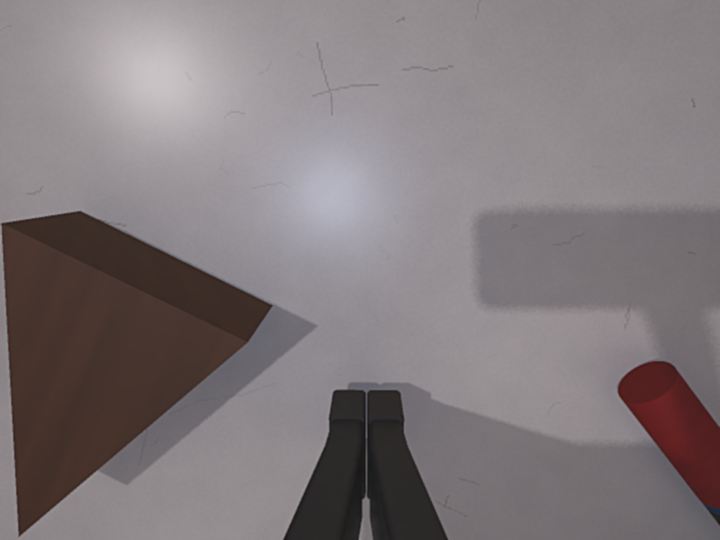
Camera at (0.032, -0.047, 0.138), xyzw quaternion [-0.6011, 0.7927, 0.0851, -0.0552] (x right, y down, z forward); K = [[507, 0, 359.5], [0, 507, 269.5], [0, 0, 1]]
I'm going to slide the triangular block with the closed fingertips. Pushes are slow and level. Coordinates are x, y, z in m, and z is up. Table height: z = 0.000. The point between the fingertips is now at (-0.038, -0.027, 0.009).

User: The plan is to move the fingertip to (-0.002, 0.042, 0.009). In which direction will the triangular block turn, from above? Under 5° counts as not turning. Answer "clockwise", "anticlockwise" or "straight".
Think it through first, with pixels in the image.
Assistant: The push goes from (366, 429) to (87, 375).
In the image, it goes mostly left.
The center of mass is at (120, 350). Projected to the push's height, it's at (132, 342).
The push's line passes below the center of mass.
Pushing left, below the center of mass, turns it clockwise.
Answer: clockwise

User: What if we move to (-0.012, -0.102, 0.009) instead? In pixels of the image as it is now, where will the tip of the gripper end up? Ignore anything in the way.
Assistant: (615, 273)
